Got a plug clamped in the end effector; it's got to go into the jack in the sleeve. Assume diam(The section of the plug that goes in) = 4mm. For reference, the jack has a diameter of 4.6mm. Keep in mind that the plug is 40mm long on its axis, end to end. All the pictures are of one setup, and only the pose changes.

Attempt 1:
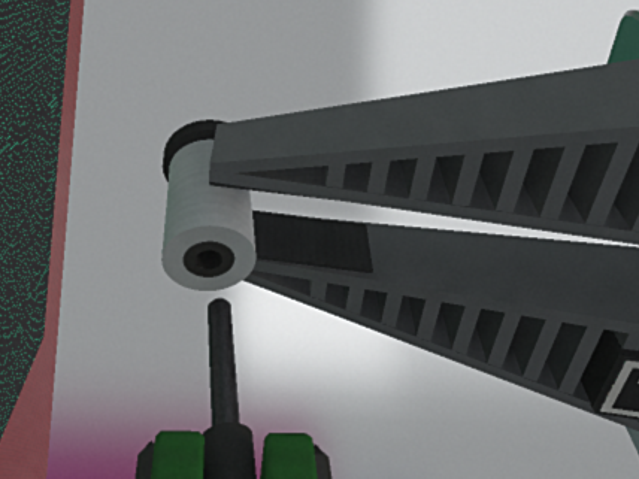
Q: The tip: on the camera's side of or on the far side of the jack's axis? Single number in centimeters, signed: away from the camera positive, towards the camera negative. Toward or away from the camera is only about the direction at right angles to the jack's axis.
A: +0.74

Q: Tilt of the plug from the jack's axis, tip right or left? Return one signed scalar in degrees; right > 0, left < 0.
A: -2.2
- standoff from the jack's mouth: 0.24 cm

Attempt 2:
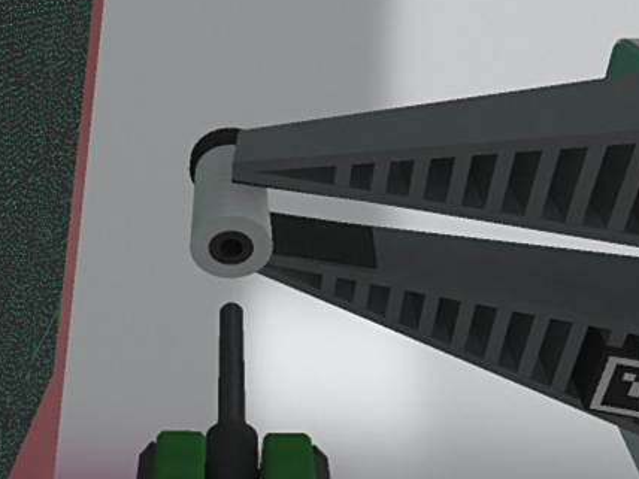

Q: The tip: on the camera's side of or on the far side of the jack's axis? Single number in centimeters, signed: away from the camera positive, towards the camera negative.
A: 0.00

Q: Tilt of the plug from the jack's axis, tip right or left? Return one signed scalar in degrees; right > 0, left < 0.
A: +0.1
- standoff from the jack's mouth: 1.16 cm

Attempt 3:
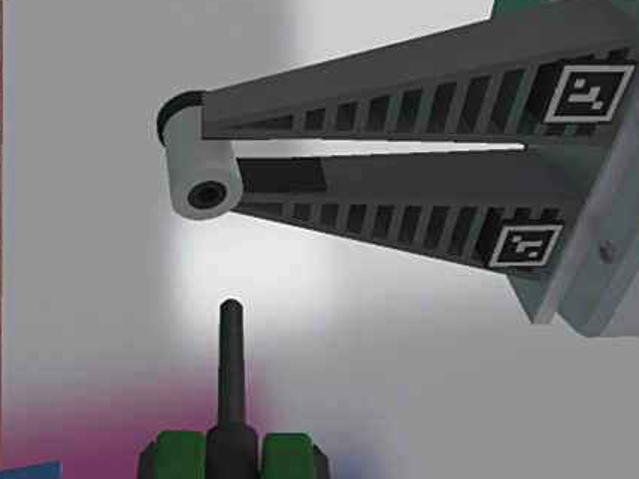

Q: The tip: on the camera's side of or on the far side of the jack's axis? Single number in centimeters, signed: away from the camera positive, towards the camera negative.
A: -0.51

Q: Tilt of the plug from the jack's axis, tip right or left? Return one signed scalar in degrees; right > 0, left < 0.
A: +10.7
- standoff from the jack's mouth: 2.59 cm

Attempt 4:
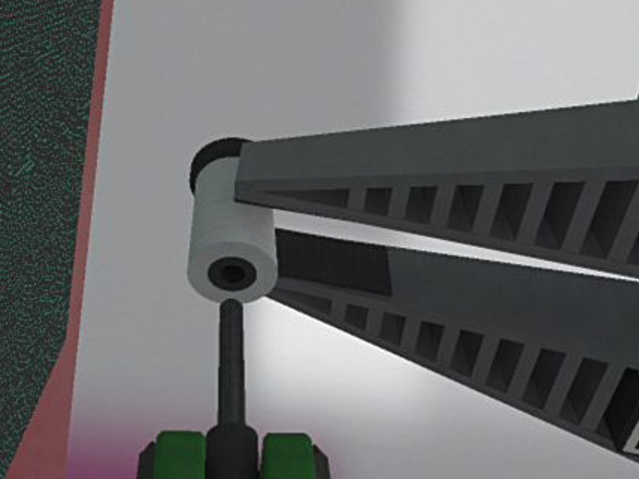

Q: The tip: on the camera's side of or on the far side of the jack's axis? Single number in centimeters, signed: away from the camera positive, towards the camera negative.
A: +0.20

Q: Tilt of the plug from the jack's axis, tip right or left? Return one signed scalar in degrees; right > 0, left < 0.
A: -1.3
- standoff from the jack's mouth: 0.38 cm

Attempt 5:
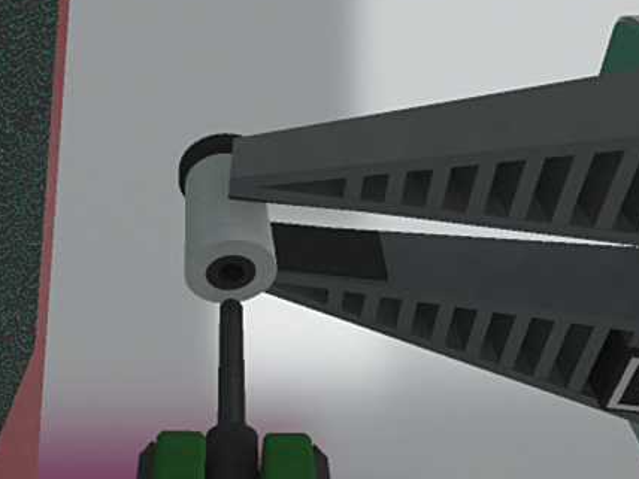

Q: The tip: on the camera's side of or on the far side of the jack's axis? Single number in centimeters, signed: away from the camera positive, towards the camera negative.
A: +0.41

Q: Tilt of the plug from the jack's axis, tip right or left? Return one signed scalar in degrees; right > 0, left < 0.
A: +3.8
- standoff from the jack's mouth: 0.25 cm

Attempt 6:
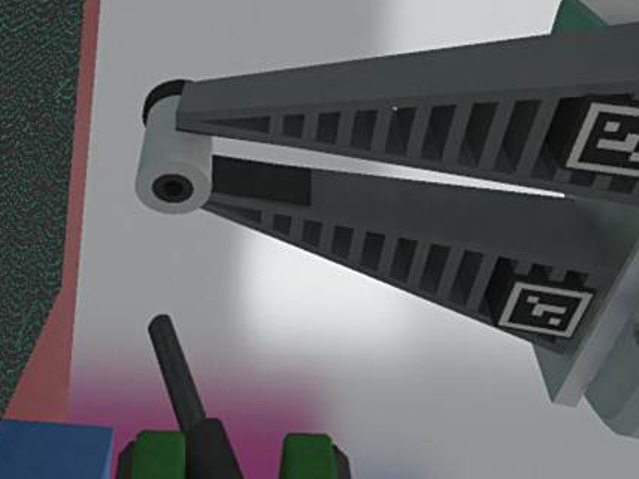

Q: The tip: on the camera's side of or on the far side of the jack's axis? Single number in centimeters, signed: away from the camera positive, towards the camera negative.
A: +0.17

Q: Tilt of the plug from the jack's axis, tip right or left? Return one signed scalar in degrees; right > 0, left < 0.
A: -24.2
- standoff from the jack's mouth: 2.45 cm
